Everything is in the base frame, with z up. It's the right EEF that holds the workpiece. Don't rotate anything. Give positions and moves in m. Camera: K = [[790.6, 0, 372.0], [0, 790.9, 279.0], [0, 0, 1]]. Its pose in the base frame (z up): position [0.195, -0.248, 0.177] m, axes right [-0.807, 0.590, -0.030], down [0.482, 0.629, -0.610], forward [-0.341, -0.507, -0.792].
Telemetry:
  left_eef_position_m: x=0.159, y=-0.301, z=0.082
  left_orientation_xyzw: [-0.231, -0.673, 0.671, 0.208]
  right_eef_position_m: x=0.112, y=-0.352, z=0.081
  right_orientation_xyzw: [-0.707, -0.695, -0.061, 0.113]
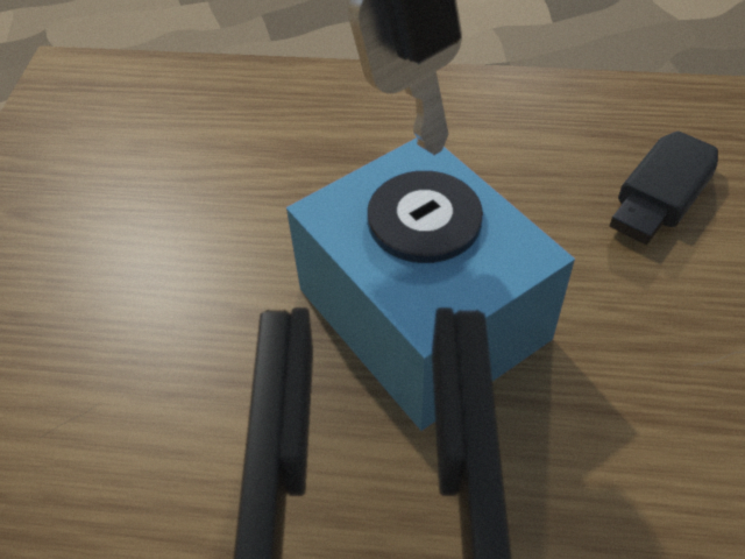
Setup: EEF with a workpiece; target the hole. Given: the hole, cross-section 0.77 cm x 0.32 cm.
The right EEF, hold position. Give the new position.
x=0.112, y=-0.352, z=0.081
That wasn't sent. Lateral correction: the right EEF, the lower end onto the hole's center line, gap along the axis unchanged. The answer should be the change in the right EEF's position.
x=0.001, y=-0.001, z=0.000
